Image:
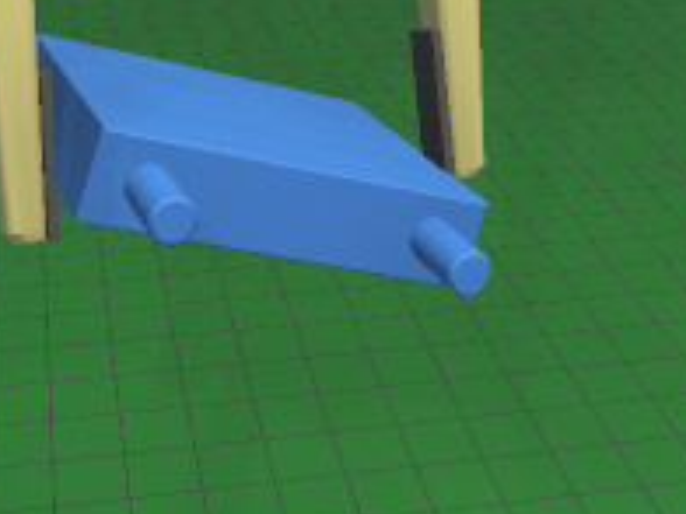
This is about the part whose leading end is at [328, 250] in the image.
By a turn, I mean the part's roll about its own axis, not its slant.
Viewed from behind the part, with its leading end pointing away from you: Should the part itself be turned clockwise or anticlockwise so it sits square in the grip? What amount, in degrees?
17.9° clockwise

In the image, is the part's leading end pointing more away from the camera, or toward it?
Toward

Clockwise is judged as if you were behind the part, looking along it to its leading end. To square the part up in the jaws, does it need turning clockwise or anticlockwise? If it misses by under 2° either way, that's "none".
Clockwise
